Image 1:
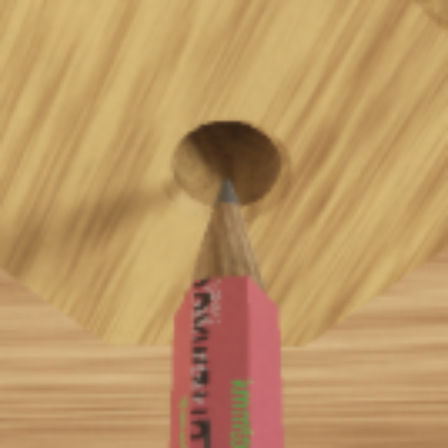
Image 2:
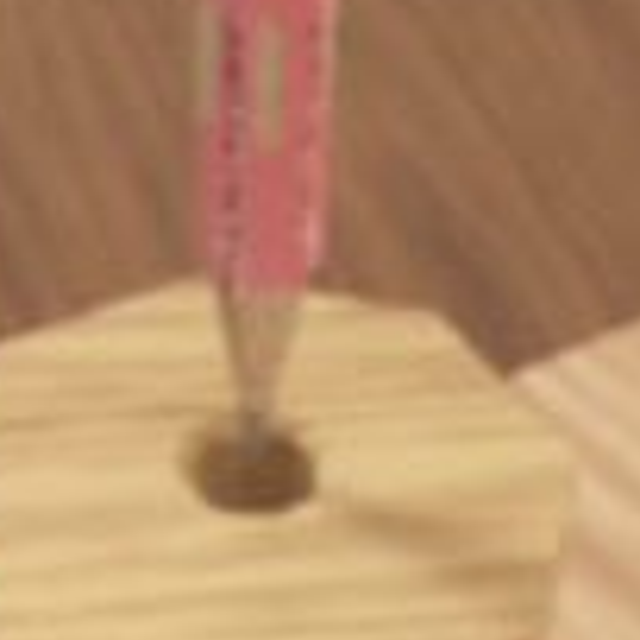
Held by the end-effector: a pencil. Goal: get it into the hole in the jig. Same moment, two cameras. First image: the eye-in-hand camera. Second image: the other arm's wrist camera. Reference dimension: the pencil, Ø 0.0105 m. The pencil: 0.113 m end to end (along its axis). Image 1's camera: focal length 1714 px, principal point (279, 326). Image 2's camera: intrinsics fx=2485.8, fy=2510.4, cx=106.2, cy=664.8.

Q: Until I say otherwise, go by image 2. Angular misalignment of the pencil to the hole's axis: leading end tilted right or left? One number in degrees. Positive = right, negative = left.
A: 0

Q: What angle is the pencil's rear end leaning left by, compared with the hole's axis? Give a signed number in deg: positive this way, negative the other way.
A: 0

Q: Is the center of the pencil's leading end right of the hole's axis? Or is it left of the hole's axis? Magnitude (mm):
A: Left, 0.1 mm

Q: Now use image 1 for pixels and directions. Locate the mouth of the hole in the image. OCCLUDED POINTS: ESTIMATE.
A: (226, 172)

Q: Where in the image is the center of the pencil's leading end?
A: (226, 183)

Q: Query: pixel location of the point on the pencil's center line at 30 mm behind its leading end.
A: (226, 380)

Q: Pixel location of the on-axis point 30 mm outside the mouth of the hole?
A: (226, 366)

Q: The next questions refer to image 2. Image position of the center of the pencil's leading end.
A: (253, 445)

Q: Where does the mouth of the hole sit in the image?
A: (254, 462)

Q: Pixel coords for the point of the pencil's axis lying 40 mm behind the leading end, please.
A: (266, 49)

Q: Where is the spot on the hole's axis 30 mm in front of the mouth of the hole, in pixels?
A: (263, 180)

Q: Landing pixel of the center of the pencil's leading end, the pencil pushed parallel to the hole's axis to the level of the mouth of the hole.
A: (253, 463)

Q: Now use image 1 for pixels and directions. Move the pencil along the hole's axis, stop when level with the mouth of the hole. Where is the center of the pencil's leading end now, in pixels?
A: (226, 171)
